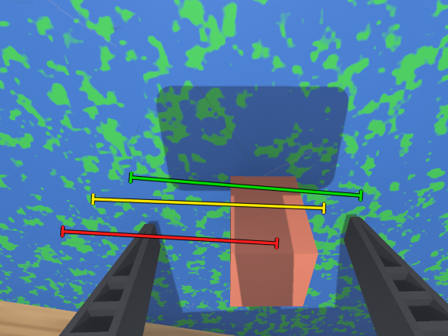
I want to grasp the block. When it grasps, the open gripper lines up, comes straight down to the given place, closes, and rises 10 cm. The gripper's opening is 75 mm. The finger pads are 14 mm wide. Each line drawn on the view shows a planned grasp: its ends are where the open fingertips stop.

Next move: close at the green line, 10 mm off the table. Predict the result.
It's held firmly, and lifts cleanly.
